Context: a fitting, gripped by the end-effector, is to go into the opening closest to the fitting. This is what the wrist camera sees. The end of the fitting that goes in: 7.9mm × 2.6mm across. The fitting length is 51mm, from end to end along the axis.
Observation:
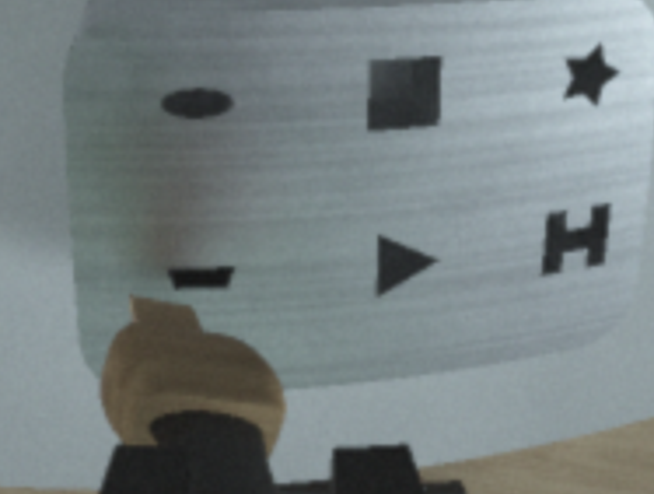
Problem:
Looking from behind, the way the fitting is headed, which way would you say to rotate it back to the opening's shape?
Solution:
Counterclockwise.

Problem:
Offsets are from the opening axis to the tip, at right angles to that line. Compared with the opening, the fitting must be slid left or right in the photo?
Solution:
Right

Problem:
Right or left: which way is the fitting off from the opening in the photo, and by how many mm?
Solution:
Left, 5.5 mm

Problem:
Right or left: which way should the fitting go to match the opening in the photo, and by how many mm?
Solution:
Right, 5.5 mm

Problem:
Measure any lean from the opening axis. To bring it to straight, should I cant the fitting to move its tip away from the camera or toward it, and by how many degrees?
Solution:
Tip toward the camera, 3.4°

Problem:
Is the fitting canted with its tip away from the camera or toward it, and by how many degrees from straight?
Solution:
Tip away from the camera, 3.4°

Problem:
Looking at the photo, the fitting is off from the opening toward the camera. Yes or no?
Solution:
No

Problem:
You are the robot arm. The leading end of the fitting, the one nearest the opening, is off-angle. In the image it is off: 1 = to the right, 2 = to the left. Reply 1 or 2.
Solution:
2

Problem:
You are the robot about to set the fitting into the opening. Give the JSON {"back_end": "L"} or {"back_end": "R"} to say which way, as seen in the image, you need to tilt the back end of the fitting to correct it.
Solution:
{"back_end": "L"}

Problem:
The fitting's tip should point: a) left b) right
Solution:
b
